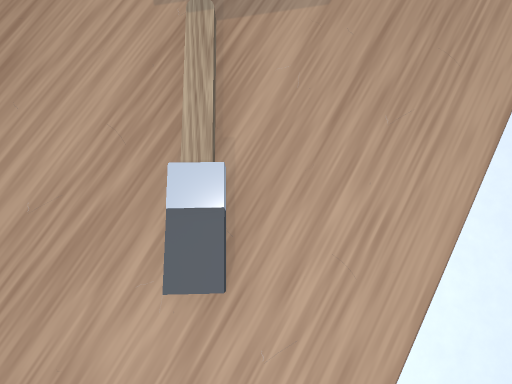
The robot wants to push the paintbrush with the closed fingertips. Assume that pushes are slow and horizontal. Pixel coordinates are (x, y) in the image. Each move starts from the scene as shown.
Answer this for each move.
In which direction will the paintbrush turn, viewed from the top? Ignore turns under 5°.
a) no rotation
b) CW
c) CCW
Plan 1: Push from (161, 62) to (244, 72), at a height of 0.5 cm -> b
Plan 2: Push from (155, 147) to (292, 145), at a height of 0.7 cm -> b
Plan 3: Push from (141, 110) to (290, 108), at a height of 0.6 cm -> b
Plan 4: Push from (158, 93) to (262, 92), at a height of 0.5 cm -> b
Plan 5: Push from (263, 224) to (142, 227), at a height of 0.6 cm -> b
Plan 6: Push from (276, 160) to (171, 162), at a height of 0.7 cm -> b
